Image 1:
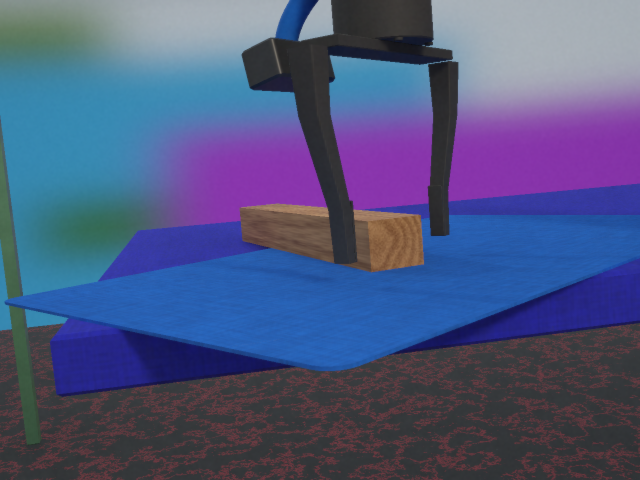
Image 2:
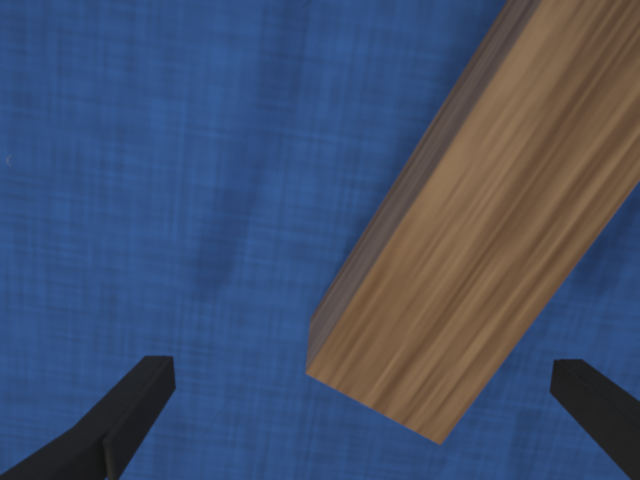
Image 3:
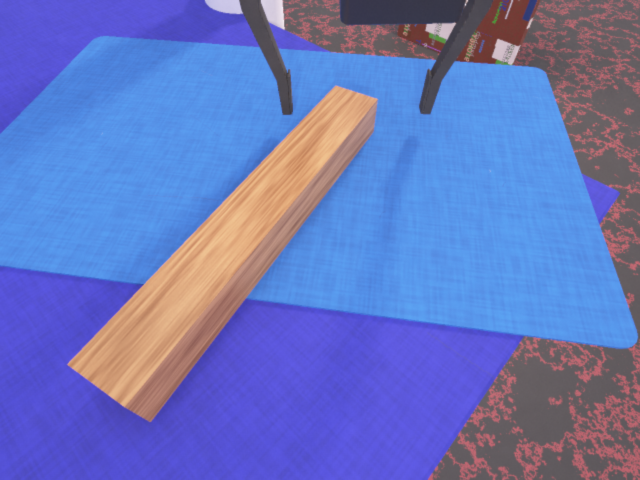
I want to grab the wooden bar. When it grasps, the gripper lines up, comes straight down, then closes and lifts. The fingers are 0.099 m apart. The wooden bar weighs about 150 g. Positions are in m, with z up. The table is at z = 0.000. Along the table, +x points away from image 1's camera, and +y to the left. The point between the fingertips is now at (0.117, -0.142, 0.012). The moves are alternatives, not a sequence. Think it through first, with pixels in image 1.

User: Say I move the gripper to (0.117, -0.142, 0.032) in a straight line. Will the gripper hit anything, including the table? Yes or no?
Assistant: Path of the gripper's tip: (397, 247) to (395, 213)
Height above the table: 0.012 m to 0.032 m
Nothing is in the way.
Answer: No

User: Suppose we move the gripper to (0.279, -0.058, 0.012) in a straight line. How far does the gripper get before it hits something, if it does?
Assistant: Path of the gripper's tip: (397, 247) to (271, 230)
Height above the table: 0.012 m to 0.012 m
Nothing is in the way.
Answer: All the way

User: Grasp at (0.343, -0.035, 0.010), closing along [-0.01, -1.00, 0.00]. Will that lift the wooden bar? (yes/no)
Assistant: Open fingertips: (194, 232) and (305, 223)
Their height above the table: 0.010 m
Way in: clear.
The fingers overlap it by 0.019 m from their tips.
They meet a corner or a slope.
That's too steep for friction to hold.
Answer: no

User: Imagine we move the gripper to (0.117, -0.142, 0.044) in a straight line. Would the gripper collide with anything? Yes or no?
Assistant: Path of the gripper's tip: (397, 247) to (394, 193)
Height above the table: 0.012 m to 0.044 m
Nothing is in the way.
Answer: No
